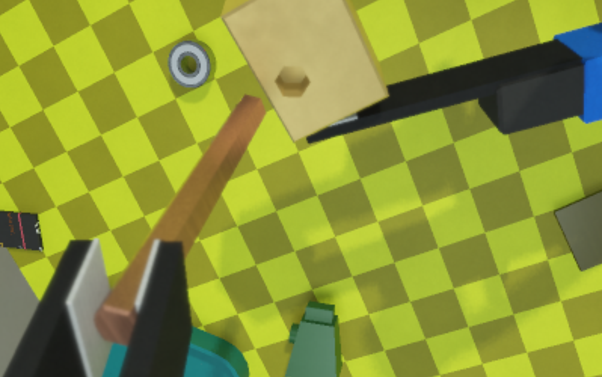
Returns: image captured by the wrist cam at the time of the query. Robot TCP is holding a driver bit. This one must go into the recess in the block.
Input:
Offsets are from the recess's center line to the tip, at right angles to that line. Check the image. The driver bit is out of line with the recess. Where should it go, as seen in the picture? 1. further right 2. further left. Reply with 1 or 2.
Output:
1
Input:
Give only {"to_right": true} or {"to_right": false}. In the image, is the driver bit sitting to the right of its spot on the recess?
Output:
{"to_right": false}
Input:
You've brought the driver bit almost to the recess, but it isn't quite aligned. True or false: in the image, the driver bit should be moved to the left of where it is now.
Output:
False
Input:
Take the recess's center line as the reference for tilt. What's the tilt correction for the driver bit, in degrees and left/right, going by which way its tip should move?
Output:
10° left
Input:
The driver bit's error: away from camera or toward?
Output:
Away from the camera.
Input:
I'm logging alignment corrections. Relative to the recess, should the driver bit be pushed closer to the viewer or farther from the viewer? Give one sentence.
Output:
It should be pushed closer to the viewer.
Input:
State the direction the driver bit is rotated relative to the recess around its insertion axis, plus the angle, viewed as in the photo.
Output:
clockwise, 8°
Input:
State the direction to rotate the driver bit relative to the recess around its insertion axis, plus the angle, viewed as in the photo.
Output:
counterclockwise, 8°
